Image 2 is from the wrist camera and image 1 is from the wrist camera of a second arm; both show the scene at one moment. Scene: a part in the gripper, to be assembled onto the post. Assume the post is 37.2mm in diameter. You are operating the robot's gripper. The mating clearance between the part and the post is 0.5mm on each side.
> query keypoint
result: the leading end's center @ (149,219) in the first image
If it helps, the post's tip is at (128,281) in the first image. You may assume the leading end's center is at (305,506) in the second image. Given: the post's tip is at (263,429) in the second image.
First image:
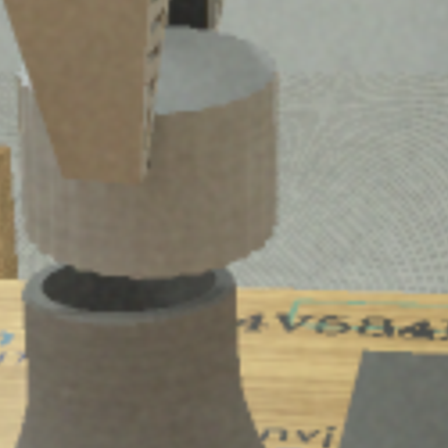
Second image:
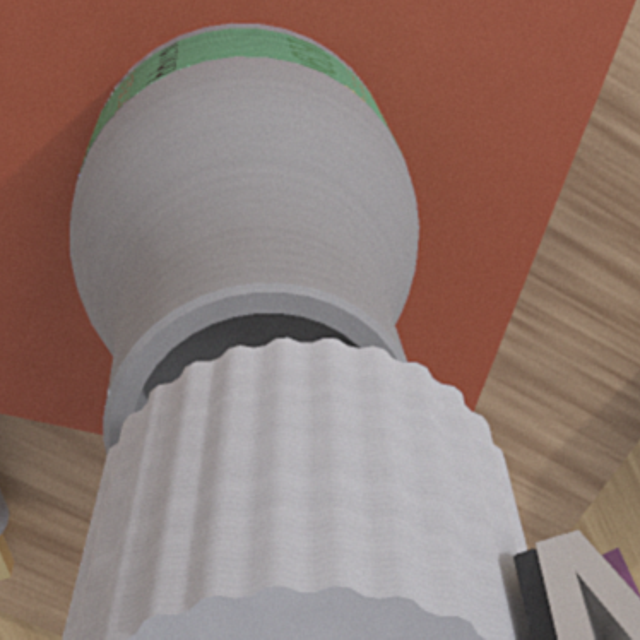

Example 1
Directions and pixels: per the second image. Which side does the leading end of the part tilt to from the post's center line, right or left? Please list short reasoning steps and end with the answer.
Leading end at (305,506)
10 mm back along its center line: (305,587)
If it were straight, that would be at (314,578)
The difference has a component of 10.4 px left
At about 10.15 px/mm, that's 10.4 / 10.15 = 1.0 mm
Its rear end leans asin(1.0 / 10) = 6° that way, so its leading end points right
So: Right
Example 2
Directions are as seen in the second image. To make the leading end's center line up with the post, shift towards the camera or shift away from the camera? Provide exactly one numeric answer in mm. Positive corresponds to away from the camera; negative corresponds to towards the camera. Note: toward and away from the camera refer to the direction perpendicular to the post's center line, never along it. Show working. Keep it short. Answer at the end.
The second image: leading end at (305,506), post at (263,429)
The first image: leading end at (149,219), post at (128,281)
Let g be the gap along the axis, d the offset away from the second image's camera, and s the offset to the right in the second image
s ≈ 3.7 mm
In the second image it looks 8.1 mm out along the axis: 0.59 g + 0.81 d - 0.02 s = 8.1
In the first image it looks 10.3 mm out along the axis: 0.95 g - 0.18 d + 0.27 s = 10.3
Solving: g = 10.3 mm, d = 2.6 mm
So: -2.6
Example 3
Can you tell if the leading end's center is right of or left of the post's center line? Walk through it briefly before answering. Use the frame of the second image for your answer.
Leading end at (305,506), post at (263,429)
Gap along the axis ≈ 10.4 mm
Pushed straight on, it lands at (296,444)
Its miss has a component of 31.7 px right
Scale that way ≈ 8.49 px/mm
Offset = 31.7 / 8.49 = 3.7 mm
So: Right
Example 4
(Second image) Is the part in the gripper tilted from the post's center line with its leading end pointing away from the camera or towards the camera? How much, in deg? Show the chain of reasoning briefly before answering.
Leading end at (305,506)
10 mm back along its center line: (305,587)
If it were straight, that would be at (314,578)
The difference has a component of 8.9 px away from the camera
At about 8.42 px/mm, that's 8.9 / 8.42 = 1.1 mm
Its rear end leans asin(1.1 / 10) = 6° that way, so its leading end points towards the camera
So: 6 deg towards
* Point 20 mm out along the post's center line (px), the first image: (122,169)
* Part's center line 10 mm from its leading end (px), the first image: (148,166)
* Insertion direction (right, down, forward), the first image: [0.05, 0.99, 0.14]
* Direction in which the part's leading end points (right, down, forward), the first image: [0.02, 0.96, 0.28]
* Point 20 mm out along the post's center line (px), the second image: (274,559)
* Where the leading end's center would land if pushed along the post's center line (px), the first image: (152,277)
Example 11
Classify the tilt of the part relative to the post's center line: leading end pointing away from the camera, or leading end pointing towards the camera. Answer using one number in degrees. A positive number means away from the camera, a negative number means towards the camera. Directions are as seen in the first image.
8
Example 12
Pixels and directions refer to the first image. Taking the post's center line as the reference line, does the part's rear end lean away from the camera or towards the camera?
Towards
